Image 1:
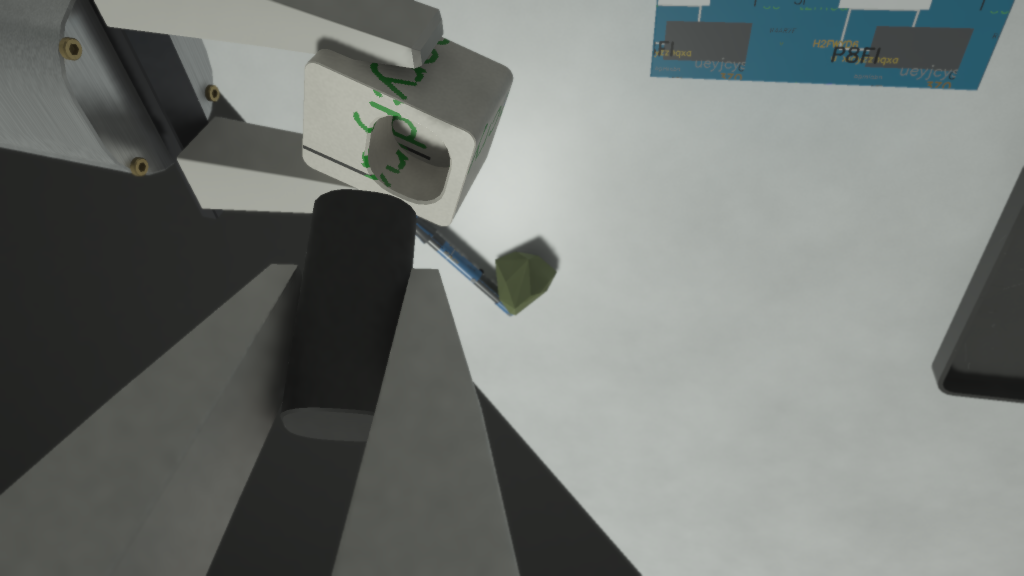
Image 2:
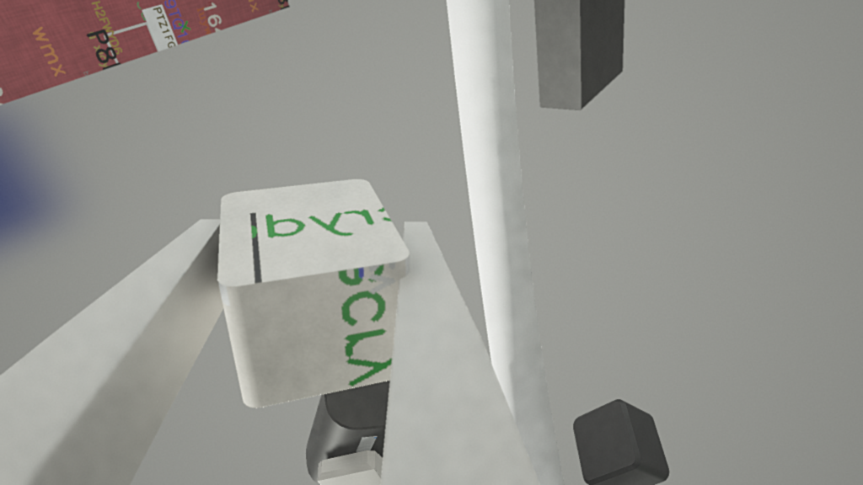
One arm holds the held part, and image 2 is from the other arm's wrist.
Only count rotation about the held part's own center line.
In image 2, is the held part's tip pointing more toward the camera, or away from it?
toward
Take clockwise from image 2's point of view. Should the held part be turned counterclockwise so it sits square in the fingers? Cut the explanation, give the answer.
no
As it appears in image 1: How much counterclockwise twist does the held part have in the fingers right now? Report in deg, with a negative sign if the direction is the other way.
-10
